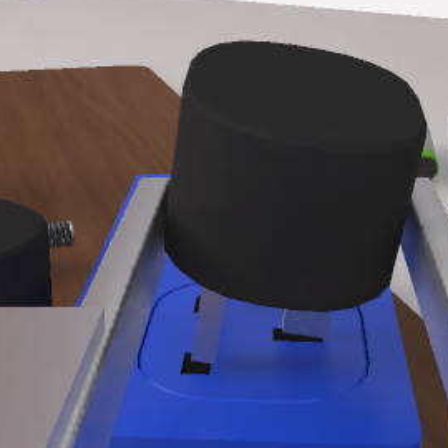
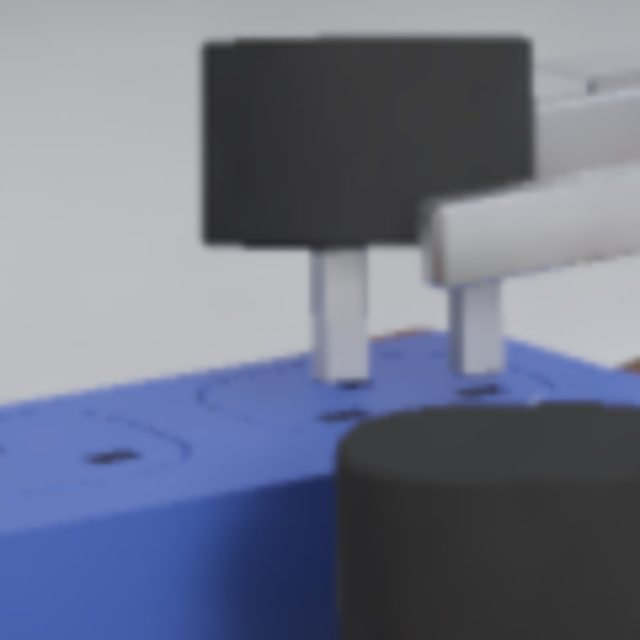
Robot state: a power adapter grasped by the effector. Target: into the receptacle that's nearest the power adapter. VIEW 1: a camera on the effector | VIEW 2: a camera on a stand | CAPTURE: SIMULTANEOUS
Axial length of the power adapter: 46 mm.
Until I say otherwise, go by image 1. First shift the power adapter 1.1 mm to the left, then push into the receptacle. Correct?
No. Tilt the power adapter's tail end 8 degrees to the left and 6 degrees away from the viewer, pivoting on its tip. Then make that move, and push it straight in.

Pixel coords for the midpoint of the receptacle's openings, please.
(255, 333)

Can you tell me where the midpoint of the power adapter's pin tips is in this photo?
(262, 325)

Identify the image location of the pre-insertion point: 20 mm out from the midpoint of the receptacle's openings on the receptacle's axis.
(258, 230)

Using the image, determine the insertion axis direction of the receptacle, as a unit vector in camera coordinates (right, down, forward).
[-0.03, 0.95, 0.31]

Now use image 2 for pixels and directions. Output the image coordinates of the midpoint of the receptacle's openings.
(374, 391)

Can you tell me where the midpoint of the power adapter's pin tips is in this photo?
(370, 376)

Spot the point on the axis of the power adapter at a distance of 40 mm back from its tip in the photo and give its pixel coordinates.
(367, 79)

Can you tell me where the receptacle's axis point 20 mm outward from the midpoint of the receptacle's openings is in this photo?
(371, 244)

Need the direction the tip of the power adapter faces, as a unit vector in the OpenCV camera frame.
[0.02, 0.99, -0.16]

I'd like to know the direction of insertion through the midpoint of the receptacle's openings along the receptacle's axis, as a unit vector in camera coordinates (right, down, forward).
[0.02, 1.00, 0.01]

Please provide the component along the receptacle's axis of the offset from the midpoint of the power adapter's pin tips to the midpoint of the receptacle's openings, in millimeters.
1.8 mm

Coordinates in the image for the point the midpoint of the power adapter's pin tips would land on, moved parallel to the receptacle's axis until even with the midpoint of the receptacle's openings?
(370, 389)

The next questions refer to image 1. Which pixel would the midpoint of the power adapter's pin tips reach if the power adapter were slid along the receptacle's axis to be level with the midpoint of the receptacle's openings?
(262, 334)
